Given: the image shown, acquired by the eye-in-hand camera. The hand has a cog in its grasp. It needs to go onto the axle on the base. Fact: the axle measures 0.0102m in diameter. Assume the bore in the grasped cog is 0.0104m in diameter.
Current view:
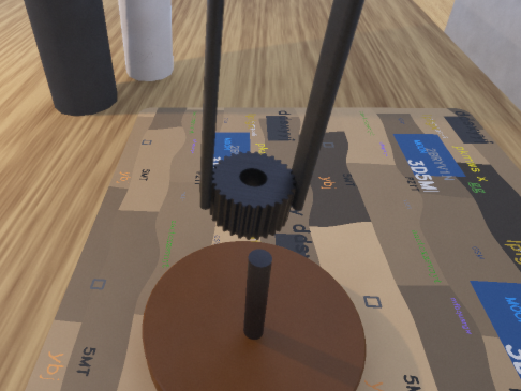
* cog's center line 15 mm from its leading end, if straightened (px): (249, 180)
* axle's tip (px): (260, 257)

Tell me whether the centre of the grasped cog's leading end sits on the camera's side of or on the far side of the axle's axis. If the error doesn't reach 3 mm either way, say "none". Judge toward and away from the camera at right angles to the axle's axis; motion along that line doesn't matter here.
far side

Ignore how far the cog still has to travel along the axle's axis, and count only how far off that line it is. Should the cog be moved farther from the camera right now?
No

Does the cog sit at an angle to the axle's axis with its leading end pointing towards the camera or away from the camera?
away

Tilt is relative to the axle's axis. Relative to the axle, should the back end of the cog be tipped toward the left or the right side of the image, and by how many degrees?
Toward the left side, 4.2 degrees

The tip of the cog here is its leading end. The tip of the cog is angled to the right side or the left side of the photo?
It is angled to the left side.
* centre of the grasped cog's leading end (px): (248, 209)
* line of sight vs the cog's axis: 44.4°
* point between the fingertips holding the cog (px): (249, 198)
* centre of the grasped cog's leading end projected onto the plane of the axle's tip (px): (245, 249)

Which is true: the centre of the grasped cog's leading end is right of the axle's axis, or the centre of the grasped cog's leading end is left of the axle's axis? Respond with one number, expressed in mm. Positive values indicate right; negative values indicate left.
-6.4
